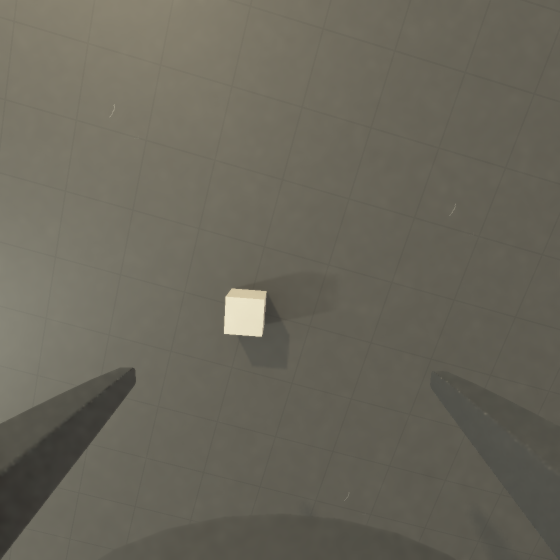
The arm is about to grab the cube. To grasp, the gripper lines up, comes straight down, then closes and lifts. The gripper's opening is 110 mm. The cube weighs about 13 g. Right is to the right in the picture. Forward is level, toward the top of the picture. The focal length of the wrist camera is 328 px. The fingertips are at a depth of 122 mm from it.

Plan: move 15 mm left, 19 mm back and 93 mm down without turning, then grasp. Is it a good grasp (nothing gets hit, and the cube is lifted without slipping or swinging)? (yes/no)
no

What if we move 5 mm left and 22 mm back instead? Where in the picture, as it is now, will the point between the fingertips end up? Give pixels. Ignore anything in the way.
(268, 430)

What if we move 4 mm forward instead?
(282, 365)

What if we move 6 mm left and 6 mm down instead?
(267, 369)

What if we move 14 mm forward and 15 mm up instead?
(282, 357)

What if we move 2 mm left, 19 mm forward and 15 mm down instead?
(277, 317)

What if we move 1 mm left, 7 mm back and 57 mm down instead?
(280, 338)

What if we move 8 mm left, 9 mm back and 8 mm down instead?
(263, 389)

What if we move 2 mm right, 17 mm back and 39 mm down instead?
(287, 371)
